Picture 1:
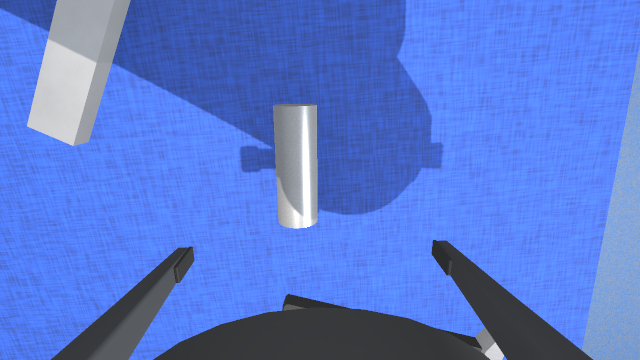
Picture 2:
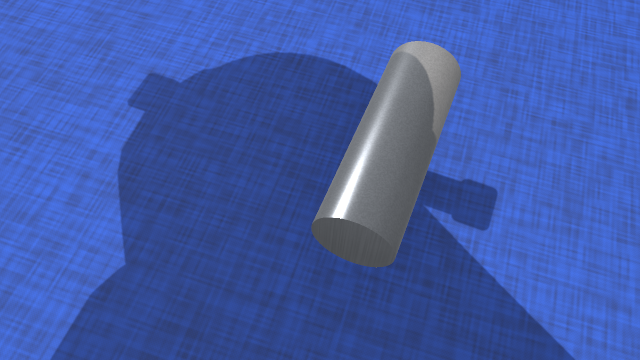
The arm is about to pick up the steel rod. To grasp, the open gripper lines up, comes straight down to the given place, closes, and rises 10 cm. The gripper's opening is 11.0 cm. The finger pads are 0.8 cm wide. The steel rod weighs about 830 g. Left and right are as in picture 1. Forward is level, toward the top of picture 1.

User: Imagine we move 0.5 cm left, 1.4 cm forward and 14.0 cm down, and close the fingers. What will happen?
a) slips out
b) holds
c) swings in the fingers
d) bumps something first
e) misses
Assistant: b

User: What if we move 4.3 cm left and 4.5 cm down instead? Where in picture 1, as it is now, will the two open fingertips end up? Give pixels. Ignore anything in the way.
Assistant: (146, 216) and (332, 211)

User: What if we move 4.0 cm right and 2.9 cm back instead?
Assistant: (283, 305) and (505, 298)
